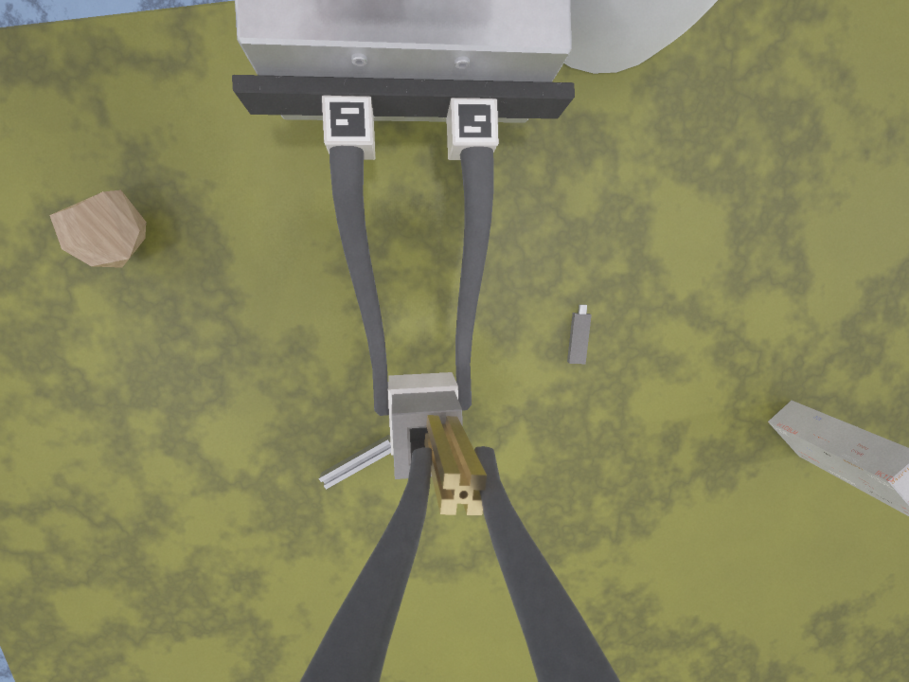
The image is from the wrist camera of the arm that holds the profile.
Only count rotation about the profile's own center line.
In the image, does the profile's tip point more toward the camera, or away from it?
away
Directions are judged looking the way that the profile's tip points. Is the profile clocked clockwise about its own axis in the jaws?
yes
